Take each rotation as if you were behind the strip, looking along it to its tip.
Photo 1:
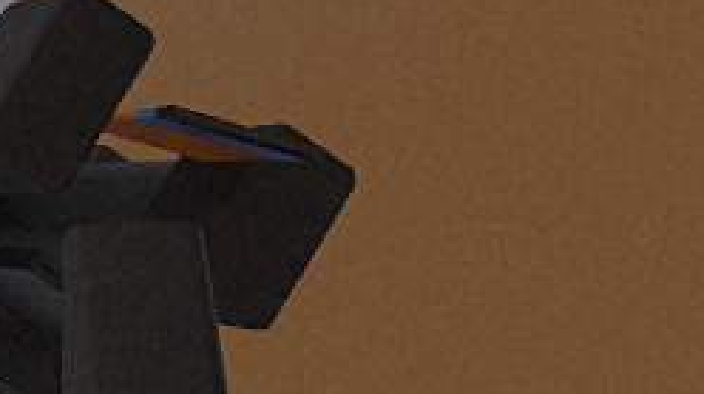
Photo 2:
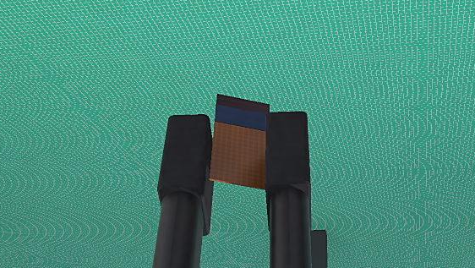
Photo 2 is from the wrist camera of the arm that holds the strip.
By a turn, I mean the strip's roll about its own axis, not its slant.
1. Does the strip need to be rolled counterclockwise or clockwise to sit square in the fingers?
Counterclockwise
